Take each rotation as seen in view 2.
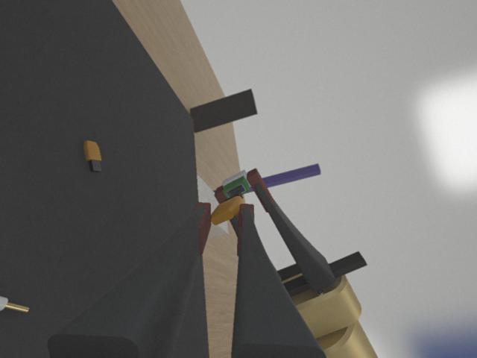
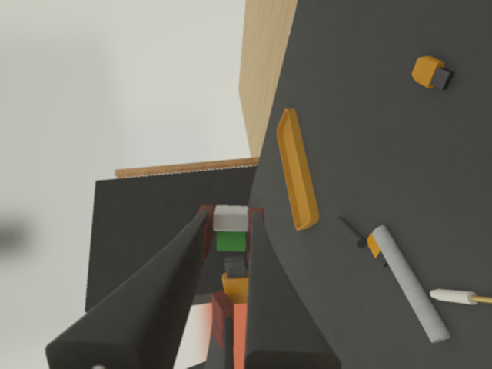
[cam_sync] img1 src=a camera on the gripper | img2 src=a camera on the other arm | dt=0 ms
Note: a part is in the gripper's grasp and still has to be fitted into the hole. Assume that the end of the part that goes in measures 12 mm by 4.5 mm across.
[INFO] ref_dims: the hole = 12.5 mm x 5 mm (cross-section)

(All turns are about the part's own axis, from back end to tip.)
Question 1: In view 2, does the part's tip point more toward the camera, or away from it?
toward
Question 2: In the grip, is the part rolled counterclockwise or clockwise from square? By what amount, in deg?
30 deg clockwise
